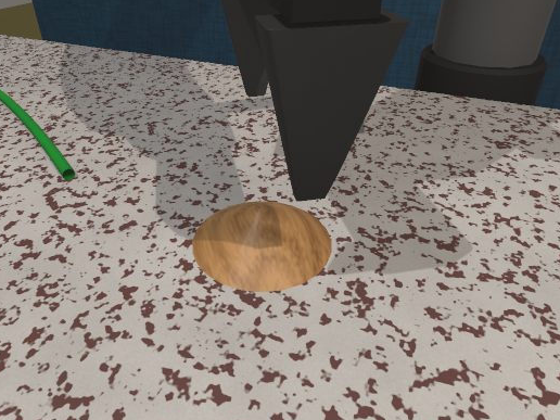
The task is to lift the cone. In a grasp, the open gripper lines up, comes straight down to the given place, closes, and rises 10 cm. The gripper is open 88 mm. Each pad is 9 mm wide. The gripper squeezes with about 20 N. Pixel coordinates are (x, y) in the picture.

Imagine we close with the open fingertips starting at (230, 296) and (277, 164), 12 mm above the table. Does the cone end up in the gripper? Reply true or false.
false
